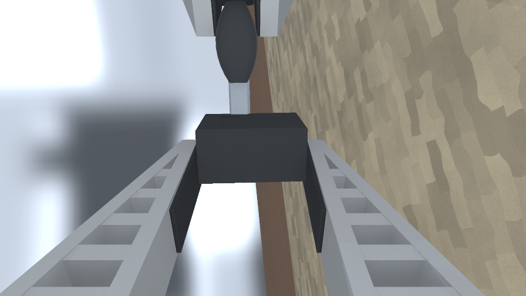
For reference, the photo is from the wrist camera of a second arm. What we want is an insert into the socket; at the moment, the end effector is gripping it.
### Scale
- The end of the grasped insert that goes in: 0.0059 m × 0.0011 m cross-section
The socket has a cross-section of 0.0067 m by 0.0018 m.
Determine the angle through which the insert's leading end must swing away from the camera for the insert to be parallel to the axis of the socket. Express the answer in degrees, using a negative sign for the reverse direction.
5

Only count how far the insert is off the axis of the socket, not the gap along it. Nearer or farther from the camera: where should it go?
farther

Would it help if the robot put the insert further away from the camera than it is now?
Yes

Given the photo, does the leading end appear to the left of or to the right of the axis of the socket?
right
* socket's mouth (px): (229, 116)
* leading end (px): (239, 113)
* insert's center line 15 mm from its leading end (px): (237, 59)
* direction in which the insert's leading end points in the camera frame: [0.02, 0.97, 0.23]
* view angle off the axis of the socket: 78°
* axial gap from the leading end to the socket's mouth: 3.0 mm
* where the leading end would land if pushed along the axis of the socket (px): (240, 124)
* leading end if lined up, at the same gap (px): (229, 107)
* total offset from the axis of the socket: 10.7 mm
